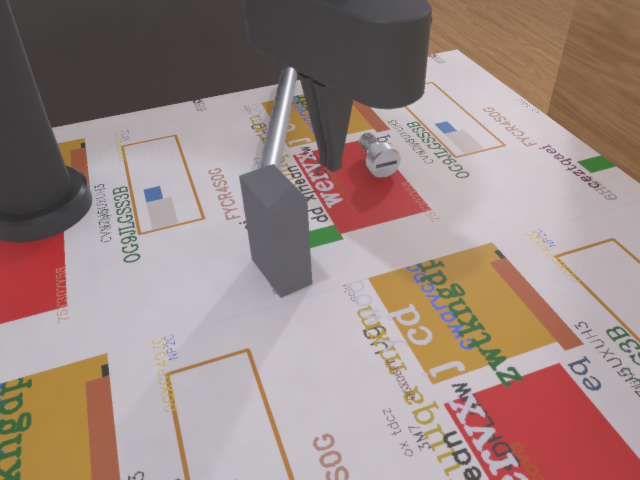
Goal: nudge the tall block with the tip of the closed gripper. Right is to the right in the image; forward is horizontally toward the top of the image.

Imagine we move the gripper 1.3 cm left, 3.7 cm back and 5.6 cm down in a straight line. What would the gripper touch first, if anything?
The tall block
